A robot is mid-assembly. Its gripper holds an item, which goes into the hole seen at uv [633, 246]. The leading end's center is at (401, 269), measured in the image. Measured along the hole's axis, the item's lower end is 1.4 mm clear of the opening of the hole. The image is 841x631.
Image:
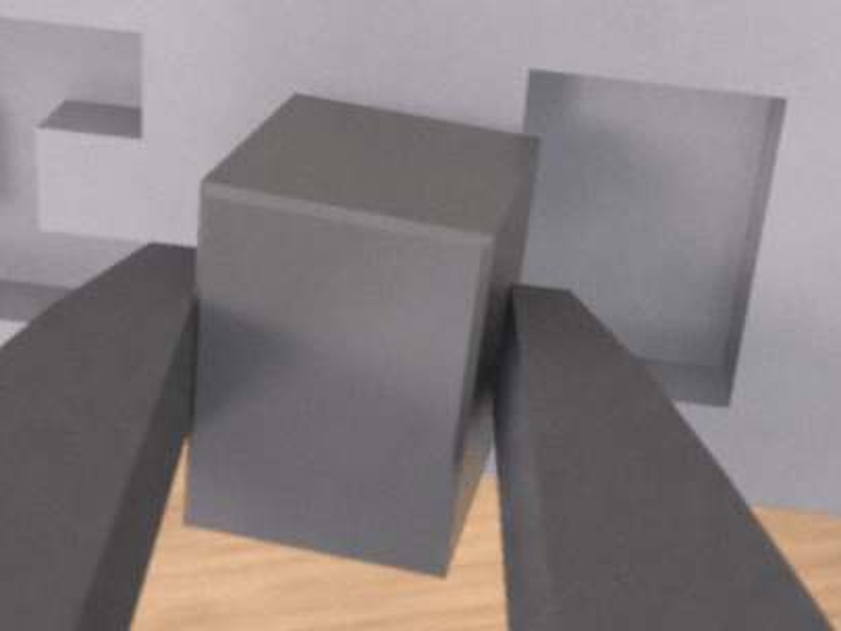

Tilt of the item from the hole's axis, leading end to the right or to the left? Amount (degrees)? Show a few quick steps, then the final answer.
Leading end at (401, 269)
20 mm back along its center line: (349, 356)
If it were straight, that would be at (376, 359)
The difference has a component of 27.4 px to the left
At about 12.21 px/mm, that's 27.4 / 12.21 = 2.2 mm
Its back end leans asin(2.2 / 20) = 6° that way, so its leading end points to the right
=> 6° right
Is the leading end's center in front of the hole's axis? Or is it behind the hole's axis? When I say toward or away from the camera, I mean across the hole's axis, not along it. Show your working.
Leading end at (401, 269), hole at (633, 246)
Gap along the axis ≈ 1.4 mm
Pushed straight in, it lands at (402, 264)
Its miss has a component of 40.0 px away from the viewer
Scale that way ≈ 10.03 px/mm
Offset = 40.0 / 10.03 = 4.0 mm
=> behind
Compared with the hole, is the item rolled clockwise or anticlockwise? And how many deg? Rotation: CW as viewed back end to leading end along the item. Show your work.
Across its leading end, its midline runs from (293, 249) to (510, 290)
Matched to the hole, that would run from (292, 253) to (511, 287)
So it's rolled about 2° clockwise
=> 2° clockwise
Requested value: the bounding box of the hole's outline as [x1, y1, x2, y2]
[494, 68, 787, 408]
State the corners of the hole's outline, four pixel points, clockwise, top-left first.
(528, 68), (787, 98), (729, 408), (494, 381)
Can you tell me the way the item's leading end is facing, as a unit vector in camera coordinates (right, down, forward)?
[0.15, -0.44, 0.89]
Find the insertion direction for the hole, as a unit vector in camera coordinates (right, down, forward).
[0.04, -0.45, 0.89]
